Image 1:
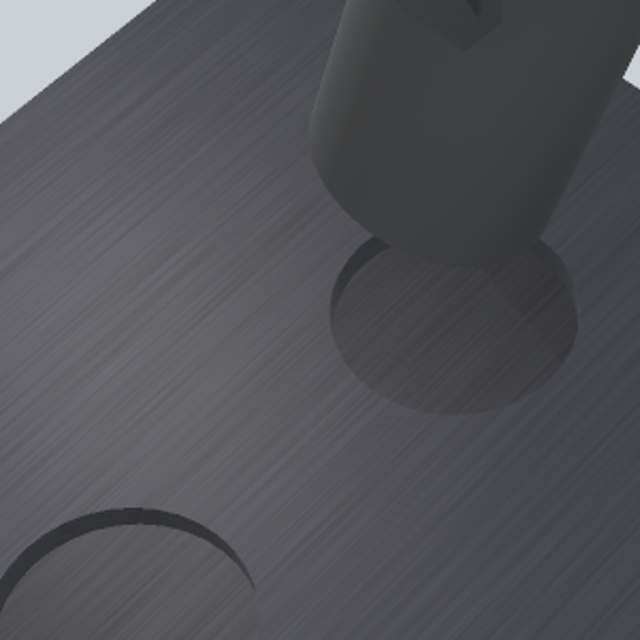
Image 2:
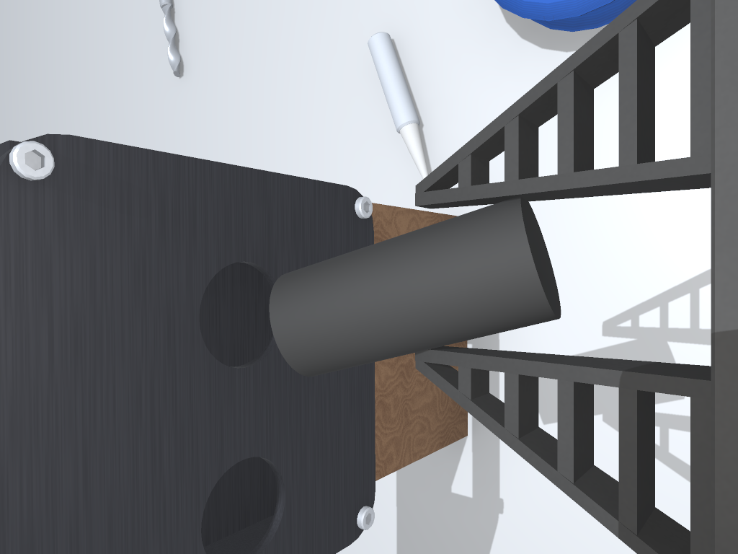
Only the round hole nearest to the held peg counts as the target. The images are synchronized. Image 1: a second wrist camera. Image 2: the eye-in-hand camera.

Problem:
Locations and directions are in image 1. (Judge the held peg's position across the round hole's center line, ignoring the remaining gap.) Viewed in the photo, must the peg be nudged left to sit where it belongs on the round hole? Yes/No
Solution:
No
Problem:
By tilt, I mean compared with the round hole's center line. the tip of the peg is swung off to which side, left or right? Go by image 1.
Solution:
left
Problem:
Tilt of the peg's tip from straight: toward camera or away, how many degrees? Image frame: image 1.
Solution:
Toward, 3°
